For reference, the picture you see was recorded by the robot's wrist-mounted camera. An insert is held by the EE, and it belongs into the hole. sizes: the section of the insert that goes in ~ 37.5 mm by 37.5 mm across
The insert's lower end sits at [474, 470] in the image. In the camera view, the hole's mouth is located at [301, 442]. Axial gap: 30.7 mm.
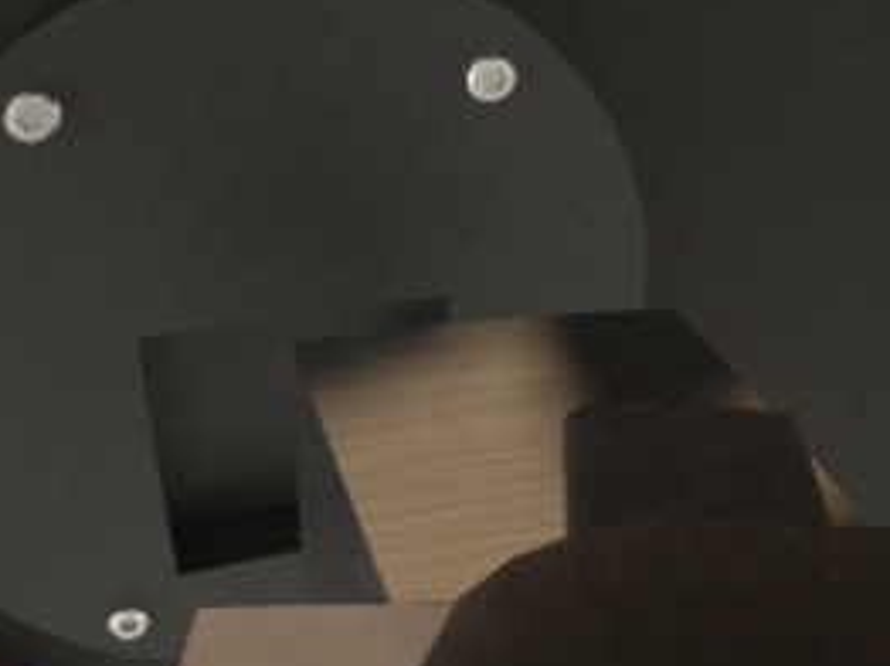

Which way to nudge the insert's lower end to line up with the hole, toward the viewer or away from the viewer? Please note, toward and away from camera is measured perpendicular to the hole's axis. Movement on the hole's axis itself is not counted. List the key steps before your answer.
Tip at [474, 470], hole at [301, 442]
Gap along the axis ≈ 30.7 mm
Pushed straight in, it lands at [394, 335]
Its miss has a component of 57.1 px toward the viewer
Scale that way ≈ 6.17 px/mm
Offset = 57.1 / 6.17 = 9.3 mm
So: away
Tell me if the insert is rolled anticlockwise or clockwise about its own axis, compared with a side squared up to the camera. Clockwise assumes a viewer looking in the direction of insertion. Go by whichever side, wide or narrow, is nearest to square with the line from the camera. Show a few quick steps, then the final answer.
Across its tip, its midline runs from [304, 499] to [626, 449]
Square to the camera, that would run from [325, 554] to [626, 391]
So it's rolled about 27° clockwise
So: clockwise
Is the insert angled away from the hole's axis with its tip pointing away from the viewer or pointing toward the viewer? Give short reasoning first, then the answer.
Tip at [474, 470]
10 mm back along its center line: [509, 534]
If it were straight, that would be at [509, 530]
The difference has a component of 2.8 px away from the viewer
At about 7.09 px/mm, that's 2.8 / 7.09 = 0.4 mm
Its rear end leans asin(0.4 / 10) = 2° that way, so its tip points toward the viewer
So: toward
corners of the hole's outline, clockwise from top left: [138, 337], [449, 296], [431, 527], [177, 576]
